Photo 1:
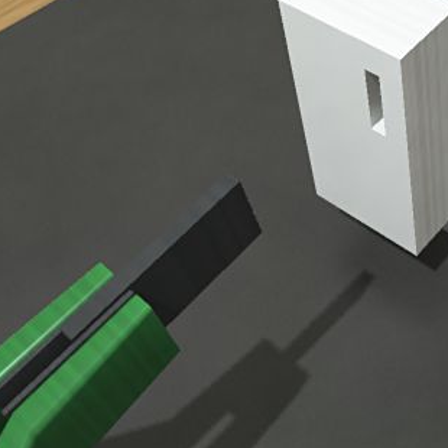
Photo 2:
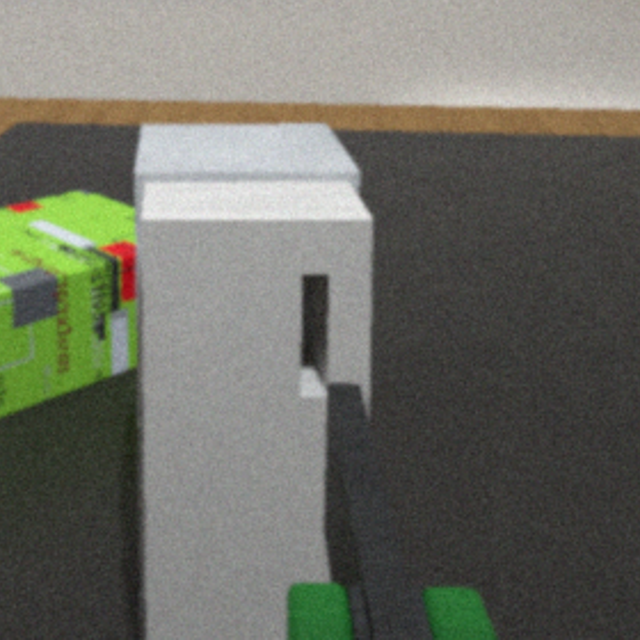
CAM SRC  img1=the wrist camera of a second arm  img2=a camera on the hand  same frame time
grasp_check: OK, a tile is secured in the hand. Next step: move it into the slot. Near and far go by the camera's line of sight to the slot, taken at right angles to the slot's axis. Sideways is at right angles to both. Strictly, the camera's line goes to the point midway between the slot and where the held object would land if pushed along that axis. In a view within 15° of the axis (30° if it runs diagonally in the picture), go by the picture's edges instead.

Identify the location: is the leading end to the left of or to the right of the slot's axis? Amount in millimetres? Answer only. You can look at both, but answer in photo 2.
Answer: left, 1.5 mm

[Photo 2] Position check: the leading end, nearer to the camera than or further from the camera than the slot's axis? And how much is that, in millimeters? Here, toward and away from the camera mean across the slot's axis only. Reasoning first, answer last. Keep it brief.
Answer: Photo 2: leading end at (341,457), slot at (314,335)
Photo 1: leading end at (246,202), slot at (375,103)
Let g be the gap along the axis, d the offset away from photo 2's camera, and s the offset to the right in photo 2
s ≈ -1.5 mm
In photo 2 it looks 13.8 mm out along the axis: 0.42 g + 0.91 d + 0.01 s = 13.8
In photo 1 it looks 34.1 mm out along the axis: 0.87 g + 0.32 d - 0.39 s = 34.1
Solving: g = 39.7 mm, d = -3.1 mm
Final answer: nearer, 3.1 mm

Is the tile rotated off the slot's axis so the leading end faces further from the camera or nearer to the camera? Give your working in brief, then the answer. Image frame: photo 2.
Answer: If it were straight, the tile would be seen about 31° from end-on
It's seen about 36° from end-on
Its rear end leans 36 - 31 = 5° further from the camera, so its leading end points nearer to the camera
Final answer: nearer

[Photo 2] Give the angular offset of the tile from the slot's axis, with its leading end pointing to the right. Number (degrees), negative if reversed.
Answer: 4
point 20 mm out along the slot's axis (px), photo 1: (318,157)
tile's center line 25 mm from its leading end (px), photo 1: (157,287)
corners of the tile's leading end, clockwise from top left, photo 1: (228,171), (240,180), (262,231), (251,223)
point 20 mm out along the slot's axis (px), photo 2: (335,397)
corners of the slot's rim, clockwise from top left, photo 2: (301,274), (329,274), (327,396), (300,396)
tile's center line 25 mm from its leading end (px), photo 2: (372,627)
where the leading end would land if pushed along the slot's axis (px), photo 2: (299,319)
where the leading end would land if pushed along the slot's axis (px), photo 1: (366,91)

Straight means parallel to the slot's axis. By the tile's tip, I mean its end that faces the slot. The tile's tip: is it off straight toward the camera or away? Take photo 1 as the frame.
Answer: Toward, by 6°.
